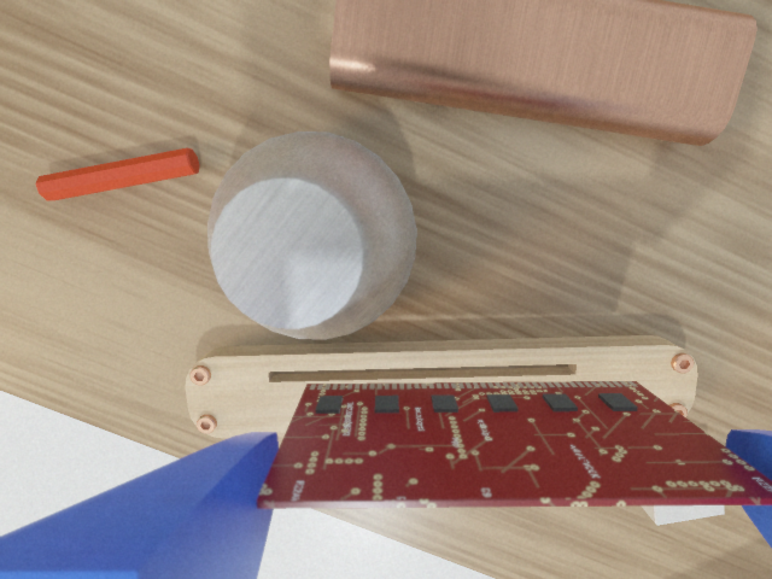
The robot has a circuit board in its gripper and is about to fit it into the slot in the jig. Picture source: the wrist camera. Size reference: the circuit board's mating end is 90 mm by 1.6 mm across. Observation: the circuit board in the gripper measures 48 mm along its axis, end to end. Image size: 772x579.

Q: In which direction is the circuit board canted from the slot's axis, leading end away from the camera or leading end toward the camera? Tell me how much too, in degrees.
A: Away, 1°

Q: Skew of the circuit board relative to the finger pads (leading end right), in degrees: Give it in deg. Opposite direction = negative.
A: 0

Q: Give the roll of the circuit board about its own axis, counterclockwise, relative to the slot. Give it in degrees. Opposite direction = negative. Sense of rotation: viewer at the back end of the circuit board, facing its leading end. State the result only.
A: -1

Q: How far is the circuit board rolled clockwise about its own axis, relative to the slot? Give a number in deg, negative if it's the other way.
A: 1
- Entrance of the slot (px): [421, 373]
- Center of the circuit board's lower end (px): [470, 384]
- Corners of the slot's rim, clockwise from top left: [270, 371], [574, 364], [574, 374], [271, 382]
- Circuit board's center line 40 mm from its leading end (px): [510, 474]
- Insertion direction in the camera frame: [0.01, -0.22, 0.98]
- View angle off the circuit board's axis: 26°
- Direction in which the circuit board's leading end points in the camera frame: [0.00, -0.20, 0.98]
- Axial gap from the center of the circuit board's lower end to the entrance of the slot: 10 mm
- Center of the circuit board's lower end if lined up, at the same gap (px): [424, 388]
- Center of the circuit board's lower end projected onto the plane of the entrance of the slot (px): [464, 369]
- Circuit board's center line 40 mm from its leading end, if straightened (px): [509, 476]
